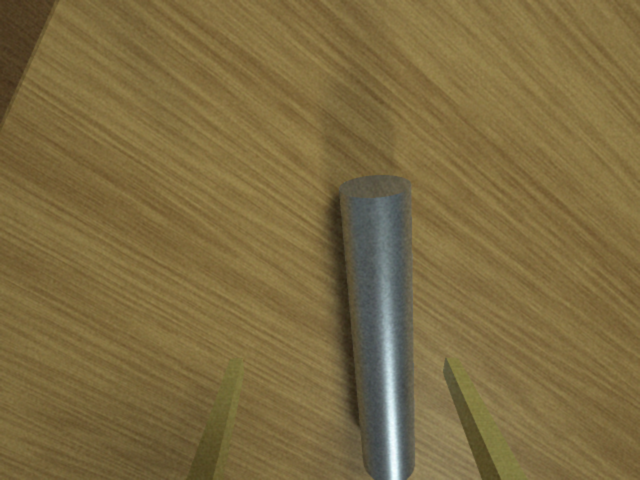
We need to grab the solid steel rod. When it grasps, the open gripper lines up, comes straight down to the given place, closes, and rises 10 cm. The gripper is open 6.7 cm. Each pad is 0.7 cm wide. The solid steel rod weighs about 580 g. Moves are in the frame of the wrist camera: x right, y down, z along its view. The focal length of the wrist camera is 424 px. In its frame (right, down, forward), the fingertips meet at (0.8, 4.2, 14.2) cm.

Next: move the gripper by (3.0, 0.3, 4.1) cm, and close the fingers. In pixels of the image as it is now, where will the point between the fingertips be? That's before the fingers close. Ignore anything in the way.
(408, 343)

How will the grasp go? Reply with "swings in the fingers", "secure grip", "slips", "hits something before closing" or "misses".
secure grip

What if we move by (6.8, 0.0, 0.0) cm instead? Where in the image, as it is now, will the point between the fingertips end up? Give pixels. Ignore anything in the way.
(548, 364)

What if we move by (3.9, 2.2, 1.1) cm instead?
(451, 415)
